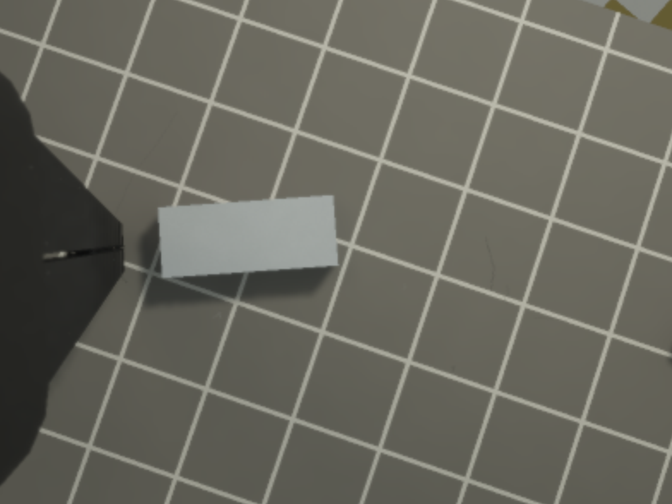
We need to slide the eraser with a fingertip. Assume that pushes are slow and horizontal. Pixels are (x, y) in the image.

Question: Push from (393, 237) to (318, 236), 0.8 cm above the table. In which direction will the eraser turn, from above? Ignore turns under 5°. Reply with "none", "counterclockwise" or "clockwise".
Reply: none
